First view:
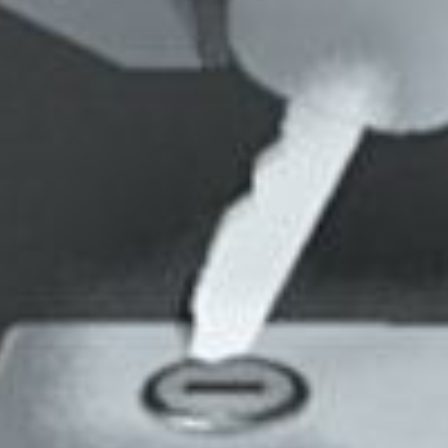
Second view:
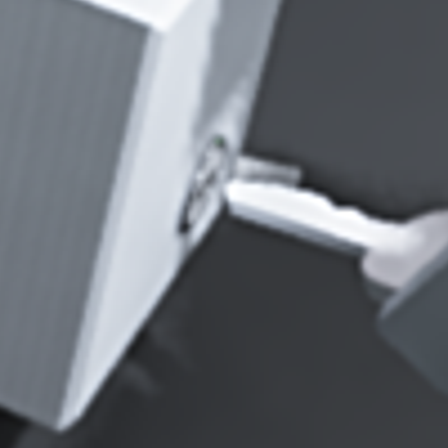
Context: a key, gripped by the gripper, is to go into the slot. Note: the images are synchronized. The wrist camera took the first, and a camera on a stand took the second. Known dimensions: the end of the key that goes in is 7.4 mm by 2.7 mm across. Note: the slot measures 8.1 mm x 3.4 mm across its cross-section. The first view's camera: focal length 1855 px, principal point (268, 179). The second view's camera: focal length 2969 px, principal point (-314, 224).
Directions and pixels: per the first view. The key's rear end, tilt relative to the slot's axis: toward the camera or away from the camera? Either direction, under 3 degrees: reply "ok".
toward
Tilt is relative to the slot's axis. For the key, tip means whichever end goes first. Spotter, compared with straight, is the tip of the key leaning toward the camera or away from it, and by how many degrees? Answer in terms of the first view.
Away from the camera, 24.7°
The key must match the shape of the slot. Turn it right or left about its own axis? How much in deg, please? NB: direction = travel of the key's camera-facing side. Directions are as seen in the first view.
Can't tell exactly from this view: somewhere between 11.0 degrees left and 17.0 degrees right. I'd look again from closer, or from another side.
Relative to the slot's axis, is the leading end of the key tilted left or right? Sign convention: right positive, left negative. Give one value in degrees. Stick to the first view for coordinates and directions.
-20.0
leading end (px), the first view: (202, 348)
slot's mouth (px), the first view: (224, 387)
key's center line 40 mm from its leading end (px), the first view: (353, 47)
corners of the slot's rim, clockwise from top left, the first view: (185, 380), (265, 380), (264, 394), (183, 394)
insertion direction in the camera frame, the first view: [0.01, 0.95, 0.30]
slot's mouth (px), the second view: (205, 185)
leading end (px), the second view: (232, 190)
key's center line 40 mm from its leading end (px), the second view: (424, 255)
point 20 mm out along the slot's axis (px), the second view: (321, 232)
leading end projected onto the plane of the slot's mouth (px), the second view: (209, 181)
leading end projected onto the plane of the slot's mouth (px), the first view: (203, 385)
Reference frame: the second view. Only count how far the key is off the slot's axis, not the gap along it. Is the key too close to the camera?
No.
